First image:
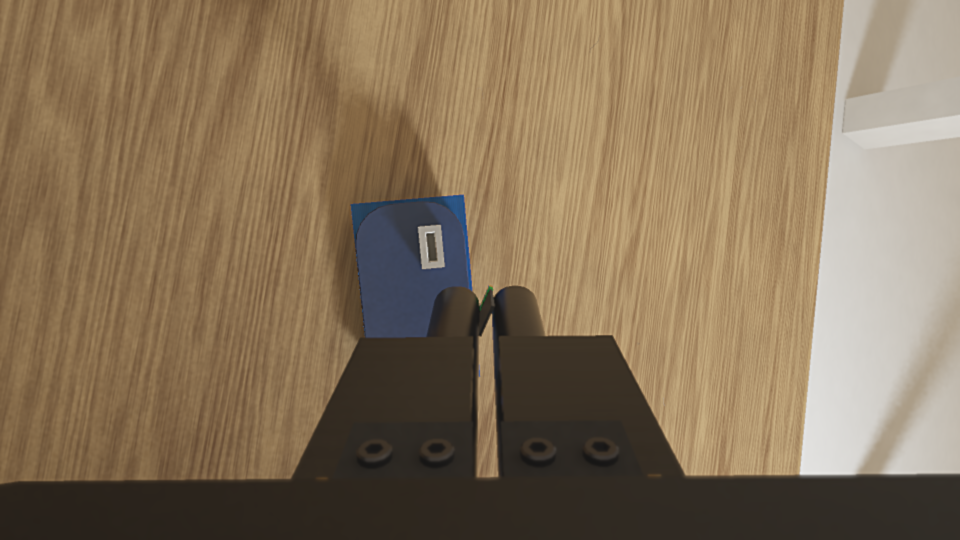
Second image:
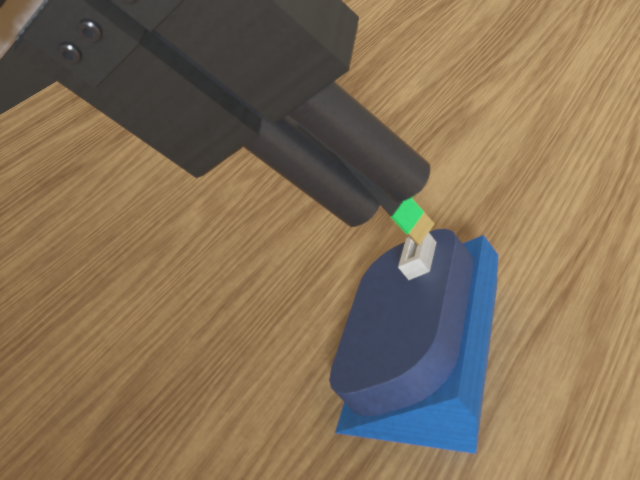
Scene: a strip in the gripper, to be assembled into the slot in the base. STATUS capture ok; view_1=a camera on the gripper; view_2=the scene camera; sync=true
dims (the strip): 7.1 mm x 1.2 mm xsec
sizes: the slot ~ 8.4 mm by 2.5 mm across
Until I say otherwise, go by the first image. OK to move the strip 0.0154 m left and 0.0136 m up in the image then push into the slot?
No. Tilt the strip's back end 5° right, pivoting on its tip. Roll it 28° counterclockwise, as seen from its back end. Then make that move, and guide it straight in.

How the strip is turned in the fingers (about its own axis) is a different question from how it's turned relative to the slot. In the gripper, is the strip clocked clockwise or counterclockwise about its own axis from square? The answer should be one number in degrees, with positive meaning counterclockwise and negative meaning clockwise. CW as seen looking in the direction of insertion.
-24

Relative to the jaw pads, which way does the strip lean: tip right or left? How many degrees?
0°
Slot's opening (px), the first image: [431, 247]
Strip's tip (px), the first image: [485, 296]
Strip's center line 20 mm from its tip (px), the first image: [486, 306]
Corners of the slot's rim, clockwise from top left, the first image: [425, 233], [434, 232], [437, 260], [428, 261]
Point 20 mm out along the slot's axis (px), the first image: [430, 250]
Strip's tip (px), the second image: [425, 234]
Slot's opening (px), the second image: [412, 247]
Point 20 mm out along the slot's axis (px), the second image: [369, 194]
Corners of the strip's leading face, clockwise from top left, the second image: [431, 224], [434, 223], [419, 245], [416, 245]
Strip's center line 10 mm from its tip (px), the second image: [399, 205]
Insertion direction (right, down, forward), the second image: [0.61, 0.70, 0.37]
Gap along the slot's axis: 0.0106 m
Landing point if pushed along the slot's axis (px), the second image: [449, 265]
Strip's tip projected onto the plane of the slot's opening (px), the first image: [483, 291]
